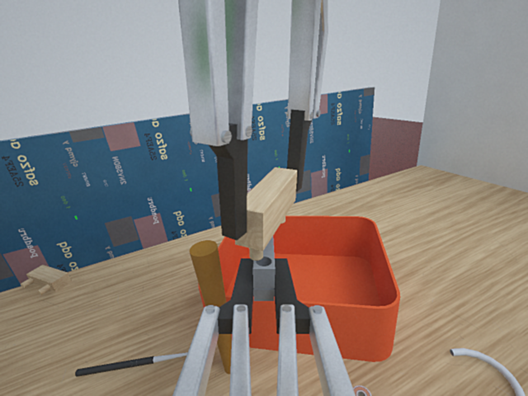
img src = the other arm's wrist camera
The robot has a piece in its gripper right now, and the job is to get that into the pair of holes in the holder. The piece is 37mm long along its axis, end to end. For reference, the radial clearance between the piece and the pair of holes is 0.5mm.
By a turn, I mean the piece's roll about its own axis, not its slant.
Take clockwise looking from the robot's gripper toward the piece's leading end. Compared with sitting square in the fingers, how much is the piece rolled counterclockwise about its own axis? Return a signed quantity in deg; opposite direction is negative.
8
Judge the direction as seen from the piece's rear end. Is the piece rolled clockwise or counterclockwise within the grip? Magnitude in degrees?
8° counterclockwise
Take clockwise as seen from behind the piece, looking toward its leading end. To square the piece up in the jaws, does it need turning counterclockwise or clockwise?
Clockwise
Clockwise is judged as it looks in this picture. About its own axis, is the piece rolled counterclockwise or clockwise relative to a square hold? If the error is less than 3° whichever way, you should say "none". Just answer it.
Counterclockwise
